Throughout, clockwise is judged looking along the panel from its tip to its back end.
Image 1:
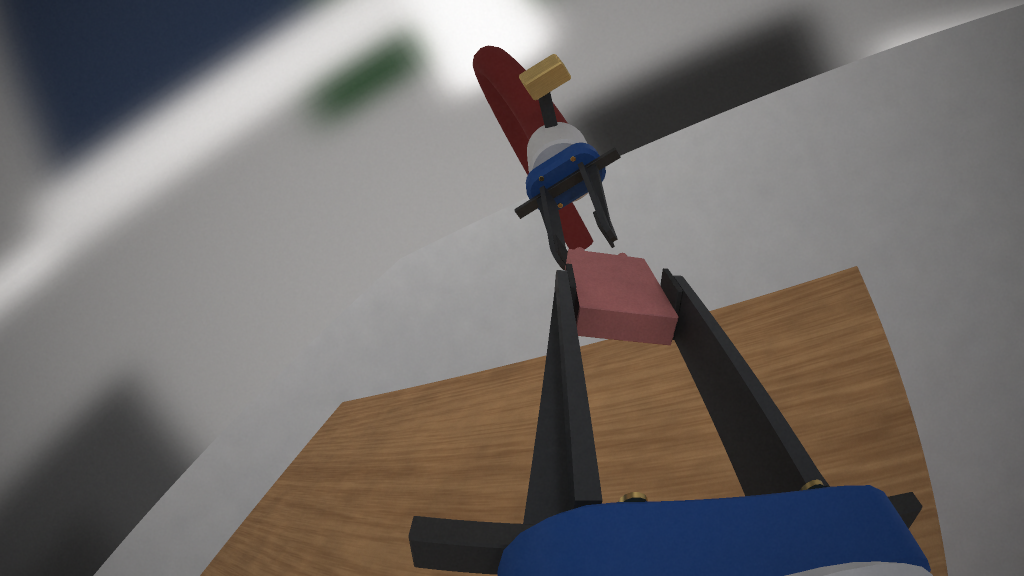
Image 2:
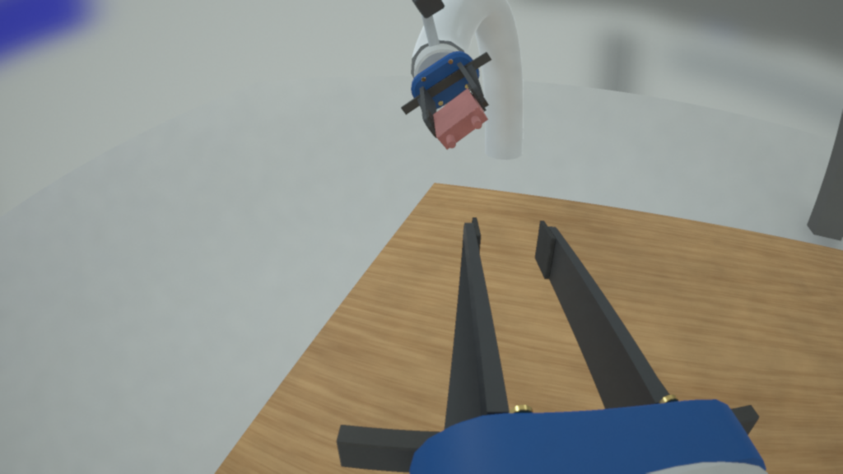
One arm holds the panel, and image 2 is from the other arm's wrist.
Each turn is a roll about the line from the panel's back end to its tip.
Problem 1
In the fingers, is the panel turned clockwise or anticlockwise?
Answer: anticlockwise
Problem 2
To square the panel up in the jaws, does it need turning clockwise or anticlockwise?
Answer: clockwise
